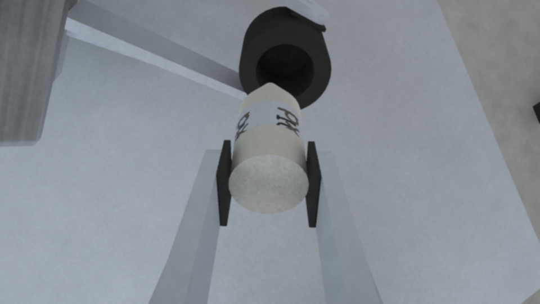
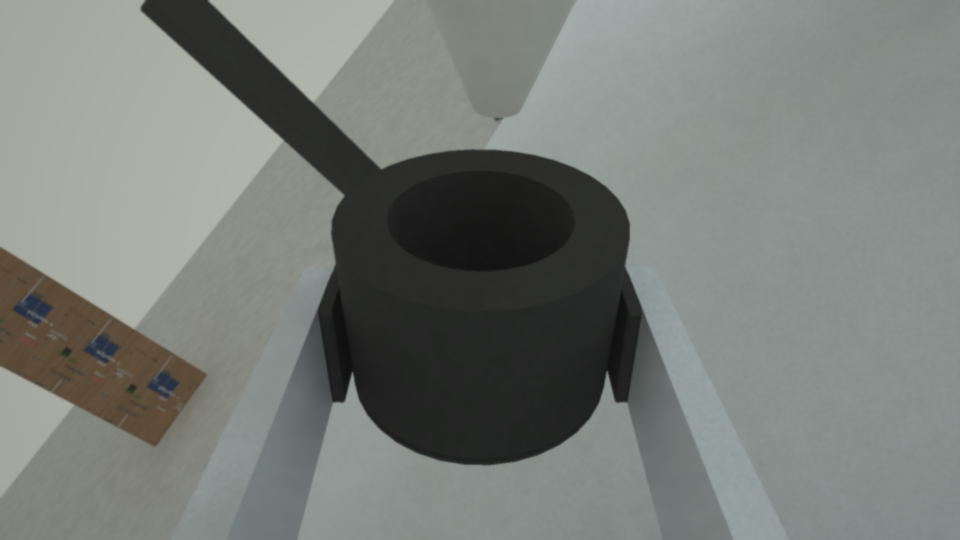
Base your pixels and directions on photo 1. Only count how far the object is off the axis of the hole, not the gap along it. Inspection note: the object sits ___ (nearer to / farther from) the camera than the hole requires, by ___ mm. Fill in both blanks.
Nearer to, 1.7 mm
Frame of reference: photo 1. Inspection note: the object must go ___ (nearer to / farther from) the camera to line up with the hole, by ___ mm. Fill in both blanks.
Farther from, 1.7 mm
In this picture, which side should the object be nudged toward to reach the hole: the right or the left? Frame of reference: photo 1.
It should be nudged toward the right.
